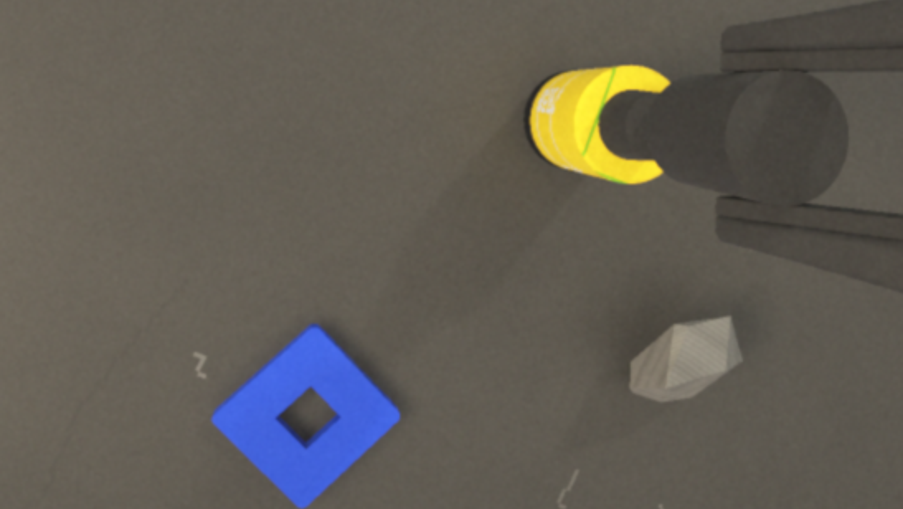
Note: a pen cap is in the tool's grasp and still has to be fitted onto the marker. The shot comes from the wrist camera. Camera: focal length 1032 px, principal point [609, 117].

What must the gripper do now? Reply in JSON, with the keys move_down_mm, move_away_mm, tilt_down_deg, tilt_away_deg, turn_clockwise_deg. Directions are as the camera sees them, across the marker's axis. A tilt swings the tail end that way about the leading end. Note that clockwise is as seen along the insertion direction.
{"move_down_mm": 0.0, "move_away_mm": 0.4, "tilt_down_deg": 0, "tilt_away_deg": 0, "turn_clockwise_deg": 0}
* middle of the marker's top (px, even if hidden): [678, 128]
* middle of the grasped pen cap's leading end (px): [697, 130]
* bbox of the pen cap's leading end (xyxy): [645, 74, 748, 185]
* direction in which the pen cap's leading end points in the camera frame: [-0.29, -0.02, 0.96]
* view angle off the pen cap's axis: 21.7°

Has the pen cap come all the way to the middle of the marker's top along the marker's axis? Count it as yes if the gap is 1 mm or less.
no
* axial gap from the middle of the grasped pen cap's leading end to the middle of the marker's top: 0.0087 m
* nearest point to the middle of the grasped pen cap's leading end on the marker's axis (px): [699, 130]
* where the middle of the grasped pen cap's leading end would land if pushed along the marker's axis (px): [675, 128]
